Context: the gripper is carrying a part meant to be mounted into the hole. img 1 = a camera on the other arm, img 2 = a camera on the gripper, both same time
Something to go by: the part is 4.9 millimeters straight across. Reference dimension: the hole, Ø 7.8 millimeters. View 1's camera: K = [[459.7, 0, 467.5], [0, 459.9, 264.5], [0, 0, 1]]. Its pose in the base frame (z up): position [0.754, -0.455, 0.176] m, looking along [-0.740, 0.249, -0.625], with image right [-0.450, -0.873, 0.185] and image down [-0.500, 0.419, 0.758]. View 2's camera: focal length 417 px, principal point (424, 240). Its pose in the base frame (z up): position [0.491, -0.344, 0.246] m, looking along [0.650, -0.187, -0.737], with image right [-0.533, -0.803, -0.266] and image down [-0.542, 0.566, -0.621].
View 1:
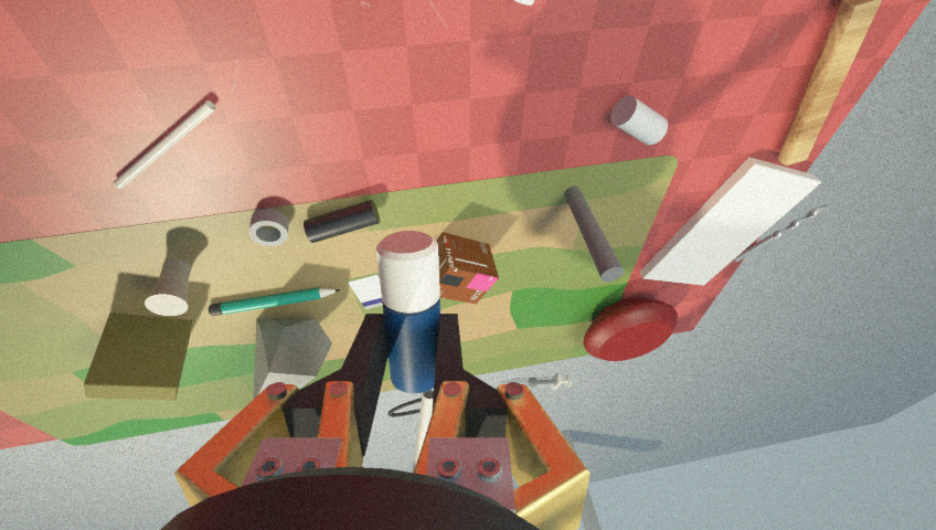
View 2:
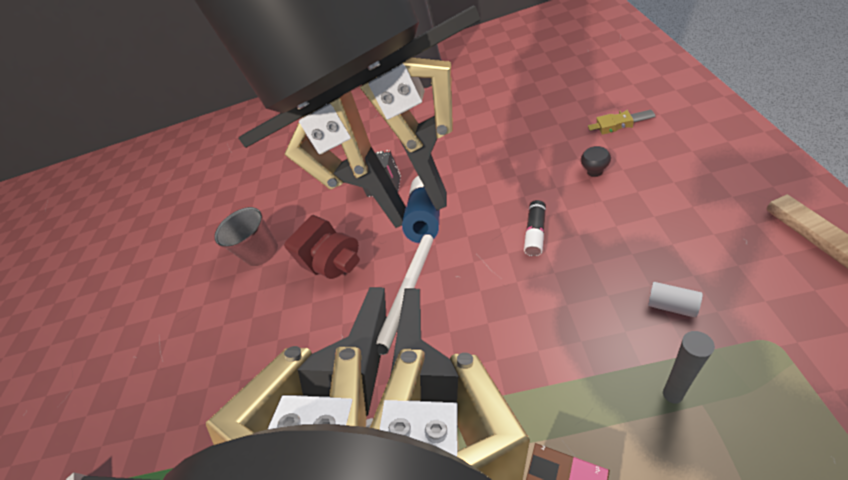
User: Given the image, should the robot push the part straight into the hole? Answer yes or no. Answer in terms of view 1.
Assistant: No. Swing the part's back end 9° right and 2° away from the camera, pivoting on its tip. Shift the part 3.9 mm left and 1.5 mm towards the camera. Then push it straight in.
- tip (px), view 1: (429, 394)
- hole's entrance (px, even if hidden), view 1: (416, 374)
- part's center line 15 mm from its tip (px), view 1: (424, 425)
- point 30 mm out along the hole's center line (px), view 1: (421, 434)
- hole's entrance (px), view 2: (420, 227)
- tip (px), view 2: (427, 239)
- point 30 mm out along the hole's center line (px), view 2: (415, 260)
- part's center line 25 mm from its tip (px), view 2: (415, 269)
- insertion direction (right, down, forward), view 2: [0.06, -0.49, 0.87]
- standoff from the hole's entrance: 11.3 mm
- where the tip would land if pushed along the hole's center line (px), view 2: (429, 228)
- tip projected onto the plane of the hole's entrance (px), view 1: (427, 370)
